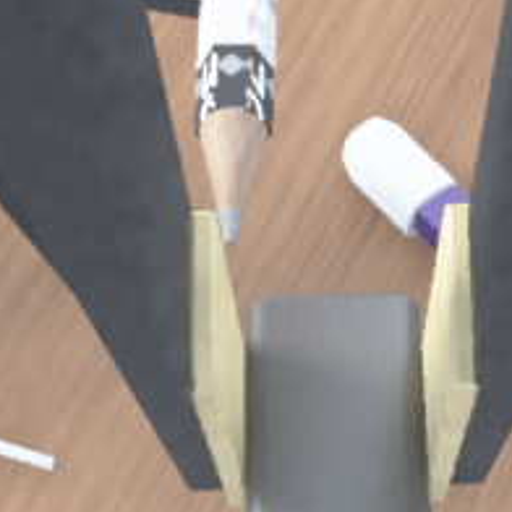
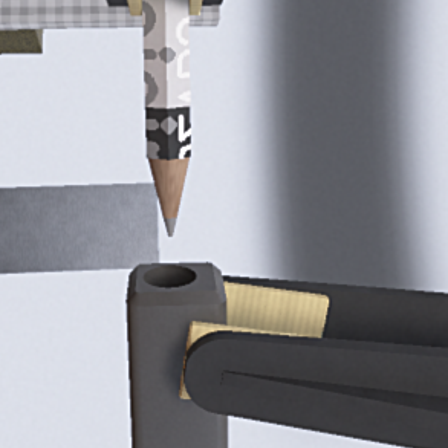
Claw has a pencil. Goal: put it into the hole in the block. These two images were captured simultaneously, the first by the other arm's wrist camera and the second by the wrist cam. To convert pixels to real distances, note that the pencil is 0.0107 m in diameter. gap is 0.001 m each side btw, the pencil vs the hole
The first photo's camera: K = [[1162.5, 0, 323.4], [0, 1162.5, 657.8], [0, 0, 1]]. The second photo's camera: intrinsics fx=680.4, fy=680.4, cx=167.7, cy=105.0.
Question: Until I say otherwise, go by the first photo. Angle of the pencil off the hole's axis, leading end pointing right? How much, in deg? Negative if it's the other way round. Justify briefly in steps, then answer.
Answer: Leading end at (229, 244)
30 mm back along its center line: (236, 60)
If it were straight, that would be at (231, 61)
The difference has a component of 5.4 px right
At about 7.24 px/mm, that's 5.4 / 7.24 = 0.7 mm
Its back end leans asin(0.7 / 30) = 1° that way, so its leading end points left
Answer: -1
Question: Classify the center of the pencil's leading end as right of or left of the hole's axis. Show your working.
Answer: Leading end at (229, 244), hole at (334, 342)
Gap along the axis ≈ 14.9 mm
Pushed straight in, it lands at (228, 343)
Its miss has a component of 105.5 px left
Scale that way ≈ 7.9 px/mm
Offset = 105.5 / 7.9 = 13.4 mm
Answer: Left
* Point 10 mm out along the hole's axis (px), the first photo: (332, 275)
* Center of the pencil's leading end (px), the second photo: (170, 236)
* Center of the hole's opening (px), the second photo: (169, 276)
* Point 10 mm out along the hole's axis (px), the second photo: (168, 235)
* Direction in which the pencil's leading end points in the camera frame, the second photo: [0.02, 0.99, 0.14]
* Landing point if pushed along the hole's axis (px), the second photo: (172, 301)
